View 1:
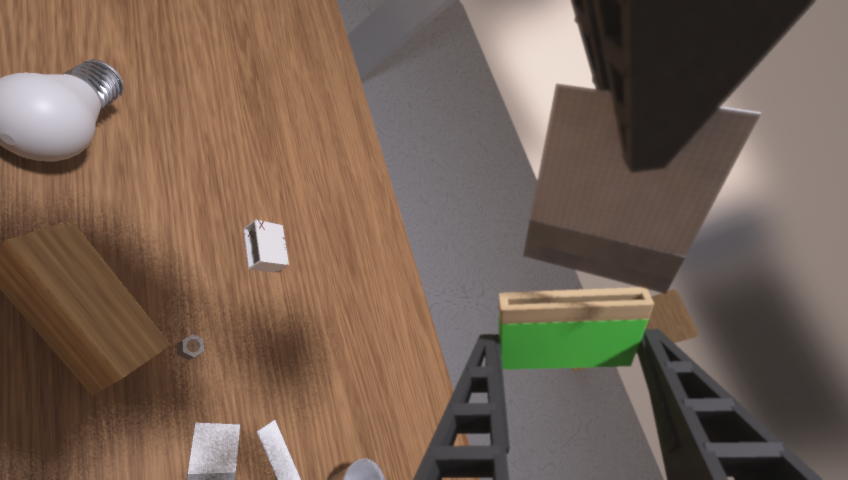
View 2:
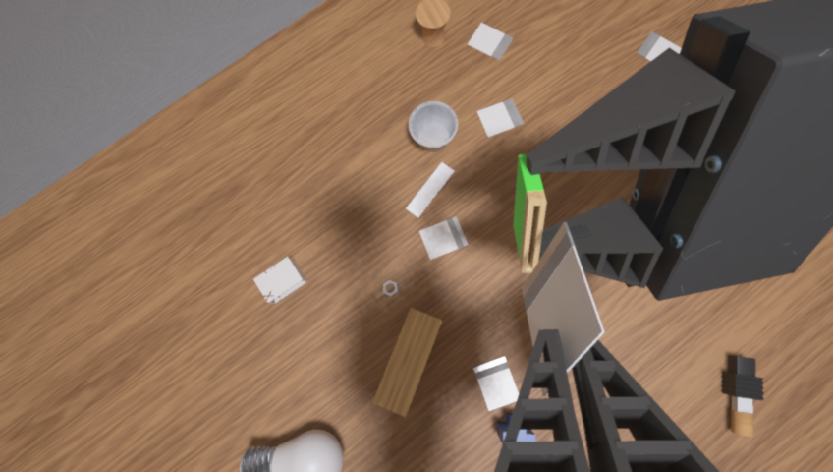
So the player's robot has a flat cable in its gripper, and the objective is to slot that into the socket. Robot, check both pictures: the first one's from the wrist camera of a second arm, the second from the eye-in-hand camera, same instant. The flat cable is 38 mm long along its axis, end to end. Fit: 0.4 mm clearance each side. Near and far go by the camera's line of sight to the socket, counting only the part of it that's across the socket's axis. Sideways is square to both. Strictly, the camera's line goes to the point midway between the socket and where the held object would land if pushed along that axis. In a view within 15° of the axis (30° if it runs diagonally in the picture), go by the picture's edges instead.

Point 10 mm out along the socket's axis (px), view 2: (537, 264)
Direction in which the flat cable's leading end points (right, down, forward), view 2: [0.03, -0.66, 0.75]
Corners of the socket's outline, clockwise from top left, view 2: (534, 206), (540, 206), (531, 269), (526, 269)
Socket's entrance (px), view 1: (574, 298)
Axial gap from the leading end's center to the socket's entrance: 9.4 mm
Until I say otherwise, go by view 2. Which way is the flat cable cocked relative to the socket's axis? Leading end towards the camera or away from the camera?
Away
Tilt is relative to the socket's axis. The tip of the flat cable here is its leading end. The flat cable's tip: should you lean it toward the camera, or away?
toward
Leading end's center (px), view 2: (542, 257)
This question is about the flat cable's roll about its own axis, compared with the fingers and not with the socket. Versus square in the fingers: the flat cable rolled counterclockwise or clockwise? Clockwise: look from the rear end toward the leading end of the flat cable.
Clockwise
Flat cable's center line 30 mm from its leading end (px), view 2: (563, 340)
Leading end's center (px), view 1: (591, 272)
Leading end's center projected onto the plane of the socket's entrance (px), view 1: (585, 302)
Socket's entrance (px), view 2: (533, 240)
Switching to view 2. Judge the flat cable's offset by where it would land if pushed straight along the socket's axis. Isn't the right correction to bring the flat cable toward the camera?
No
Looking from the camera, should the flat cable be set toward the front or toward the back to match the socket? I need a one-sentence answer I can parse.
It should be set toward the back.
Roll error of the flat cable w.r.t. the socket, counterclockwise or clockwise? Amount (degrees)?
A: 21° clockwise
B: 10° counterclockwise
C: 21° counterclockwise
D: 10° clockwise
A
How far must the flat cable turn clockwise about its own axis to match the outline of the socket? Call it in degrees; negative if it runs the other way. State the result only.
-21
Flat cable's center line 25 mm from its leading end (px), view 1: (626, 169)
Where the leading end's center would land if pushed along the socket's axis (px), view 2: (537, 235)
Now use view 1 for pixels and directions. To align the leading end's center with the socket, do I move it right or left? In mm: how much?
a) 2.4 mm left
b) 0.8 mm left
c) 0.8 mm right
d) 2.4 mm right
a
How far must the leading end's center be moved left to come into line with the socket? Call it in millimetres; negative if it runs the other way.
2.4
